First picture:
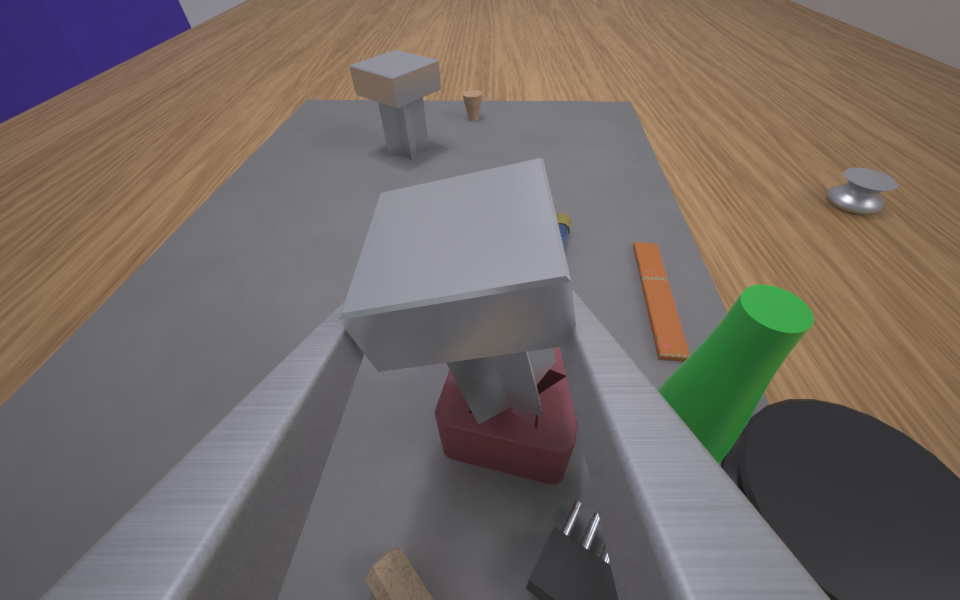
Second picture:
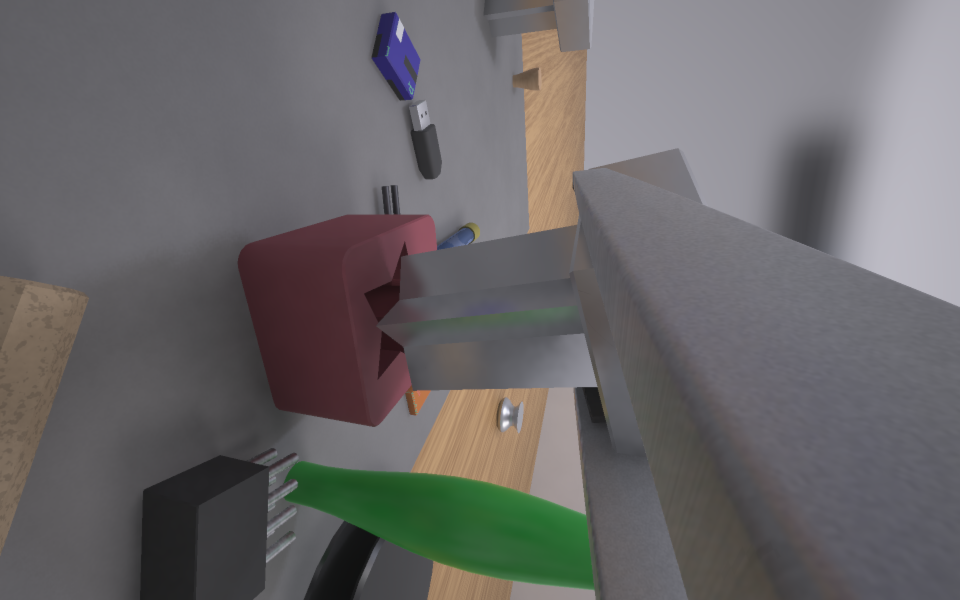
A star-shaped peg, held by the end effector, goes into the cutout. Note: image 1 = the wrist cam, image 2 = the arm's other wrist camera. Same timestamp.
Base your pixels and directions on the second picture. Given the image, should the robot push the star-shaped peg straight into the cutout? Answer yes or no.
No. Tilt the star-shaped peg's back end 9.4° toward the bottom of the picture and 7.5° away from the viewer, pivoting on its leading end. Twist it 14.5° clockwise, as seen from its back end. Shift the star-shaped peg 2.5 mm toward the top of the picture and 5.9 mm away from the viewer. Then slide it straight in.
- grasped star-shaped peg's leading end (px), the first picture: (508, 380)
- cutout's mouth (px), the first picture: (511, 379)
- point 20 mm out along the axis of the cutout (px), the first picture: (513, 352)
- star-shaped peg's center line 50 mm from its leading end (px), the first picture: (479, 298)
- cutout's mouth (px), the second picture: (402, 312)
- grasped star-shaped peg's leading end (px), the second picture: (418, 321)
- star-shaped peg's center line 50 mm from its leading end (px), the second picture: (580, 305)
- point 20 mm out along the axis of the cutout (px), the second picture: (458, 317)
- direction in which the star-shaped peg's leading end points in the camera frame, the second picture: [-0.91, 0.12, 0.39]
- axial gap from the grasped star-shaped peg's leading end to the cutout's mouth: 9.2 mm
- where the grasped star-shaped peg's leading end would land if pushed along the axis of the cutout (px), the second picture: (392, 319)
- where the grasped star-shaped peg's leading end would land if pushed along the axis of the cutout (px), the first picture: (507, 392)
